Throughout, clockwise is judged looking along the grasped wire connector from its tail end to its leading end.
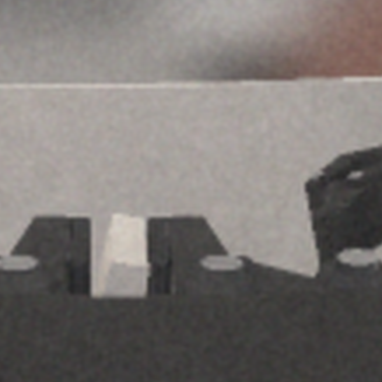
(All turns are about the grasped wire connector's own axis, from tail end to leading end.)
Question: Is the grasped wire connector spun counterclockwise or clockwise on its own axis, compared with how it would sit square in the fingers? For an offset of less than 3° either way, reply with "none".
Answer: clockwise

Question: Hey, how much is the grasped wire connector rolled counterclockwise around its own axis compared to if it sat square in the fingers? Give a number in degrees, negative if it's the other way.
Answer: -12
